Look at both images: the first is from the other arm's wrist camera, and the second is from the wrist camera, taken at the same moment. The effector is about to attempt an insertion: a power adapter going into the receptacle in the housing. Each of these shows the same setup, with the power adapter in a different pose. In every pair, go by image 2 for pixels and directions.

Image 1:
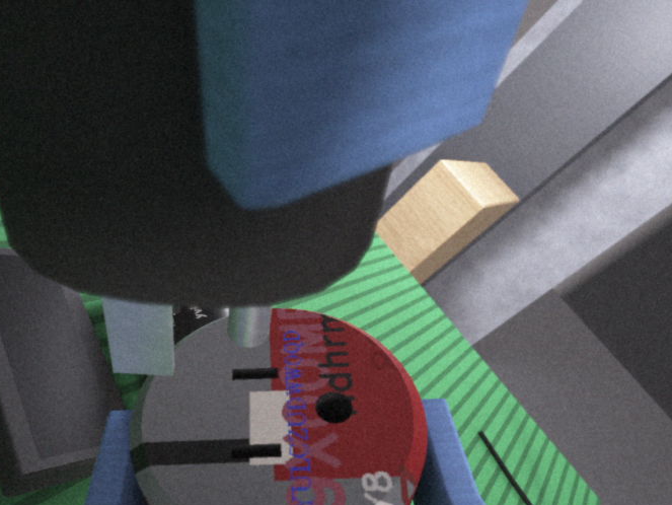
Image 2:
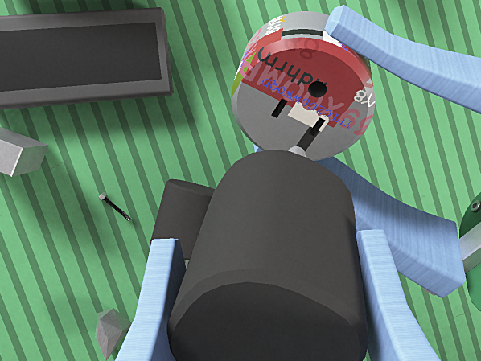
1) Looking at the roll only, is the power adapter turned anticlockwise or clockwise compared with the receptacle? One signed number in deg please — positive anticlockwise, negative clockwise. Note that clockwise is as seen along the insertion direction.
-2
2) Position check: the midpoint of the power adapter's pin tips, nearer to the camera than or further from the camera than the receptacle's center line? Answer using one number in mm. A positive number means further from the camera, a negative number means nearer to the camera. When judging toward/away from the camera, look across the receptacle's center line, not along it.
10
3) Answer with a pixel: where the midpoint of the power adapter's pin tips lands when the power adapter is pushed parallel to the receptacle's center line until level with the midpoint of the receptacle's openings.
[289, 132]

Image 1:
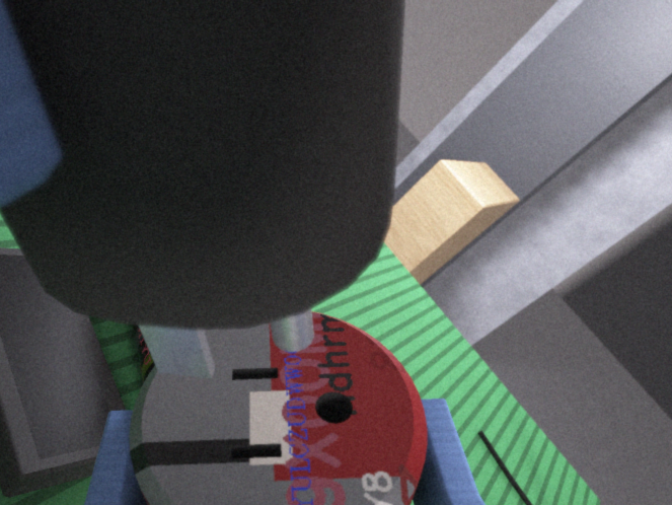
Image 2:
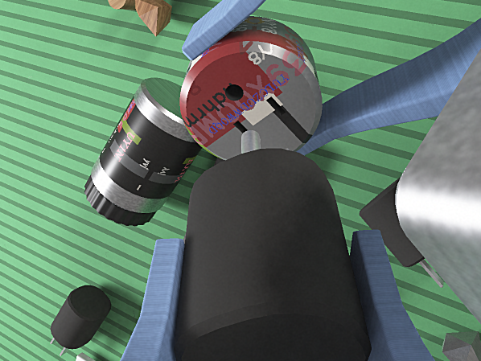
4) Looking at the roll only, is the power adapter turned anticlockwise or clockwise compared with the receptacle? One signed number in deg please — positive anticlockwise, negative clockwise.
-14
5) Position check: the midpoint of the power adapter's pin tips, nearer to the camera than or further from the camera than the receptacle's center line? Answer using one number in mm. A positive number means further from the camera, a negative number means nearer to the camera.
4
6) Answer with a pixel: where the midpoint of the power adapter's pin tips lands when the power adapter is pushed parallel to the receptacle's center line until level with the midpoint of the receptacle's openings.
[260, 118]

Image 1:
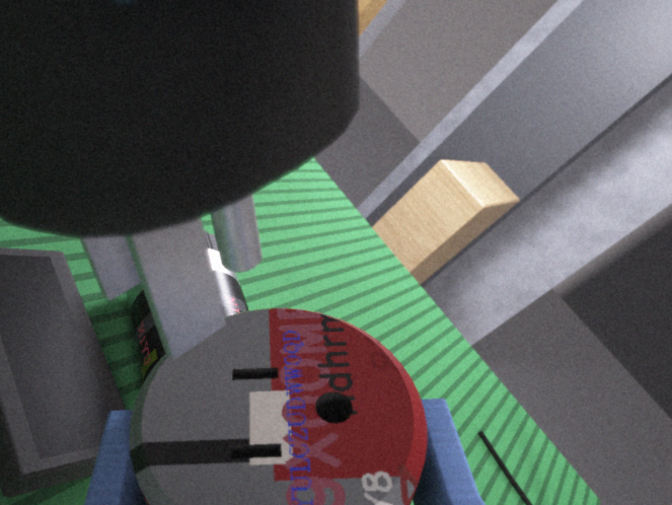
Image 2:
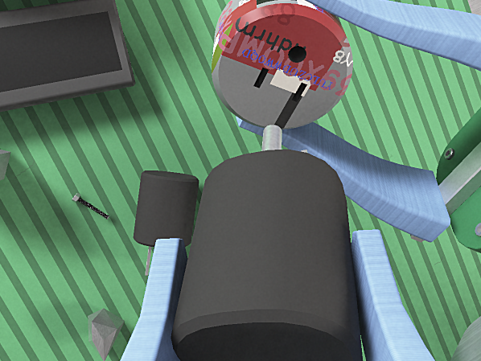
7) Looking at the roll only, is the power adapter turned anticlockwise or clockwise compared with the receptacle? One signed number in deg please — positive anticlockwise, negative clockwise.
40
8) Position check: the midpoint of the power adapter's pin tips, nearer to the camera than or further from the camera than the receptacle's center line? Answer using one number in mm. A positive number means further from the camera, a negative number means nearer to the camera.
8
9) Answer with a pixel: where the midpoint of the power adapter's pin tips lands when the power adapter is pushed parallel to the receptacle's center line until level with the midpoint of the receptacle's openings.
[273, 97]
